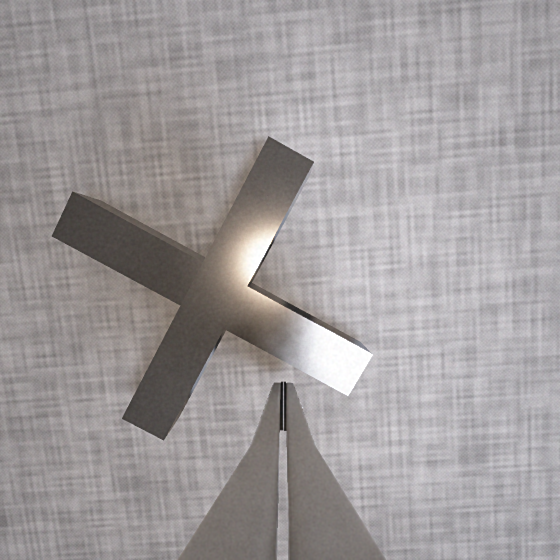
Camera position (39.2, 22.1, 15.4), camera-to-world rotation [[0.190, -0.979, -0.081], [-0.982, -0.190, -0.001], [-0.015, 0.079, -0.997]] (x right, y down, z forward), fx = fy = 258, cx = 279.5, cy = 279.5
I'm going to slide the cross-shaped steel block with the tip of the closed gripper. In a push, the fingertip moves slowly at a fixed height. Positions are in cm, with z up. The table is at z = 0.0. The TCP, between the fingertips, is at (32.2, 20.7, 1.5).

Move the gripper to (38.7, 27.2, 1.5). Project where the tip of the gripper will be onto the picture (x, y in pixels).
(189, 249)

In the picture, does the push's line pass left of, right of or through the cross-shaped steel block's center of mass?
Through it

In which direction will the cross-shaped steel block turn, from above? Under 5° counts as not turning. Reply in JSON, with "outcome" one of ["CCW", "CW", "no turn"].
{"outcome": "no turn"}

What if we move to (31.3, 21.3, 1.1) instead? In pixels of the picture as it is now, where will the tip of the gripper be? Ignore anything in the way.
(270, 396)

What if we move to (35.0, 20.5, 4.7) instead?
(301, 362)

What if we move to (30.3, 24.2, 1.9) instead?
(214, 411)
